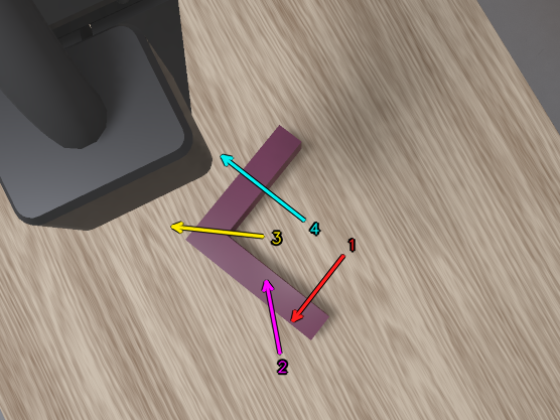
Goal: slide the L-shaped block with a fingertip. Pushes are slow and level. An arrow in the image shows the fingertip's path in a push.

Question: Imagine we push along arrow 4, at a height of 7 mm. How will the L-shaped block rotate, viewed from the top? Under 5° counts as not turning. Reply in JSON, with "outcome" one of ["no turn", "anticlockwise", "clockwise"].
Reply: {"outcome": "anticlockwise"}
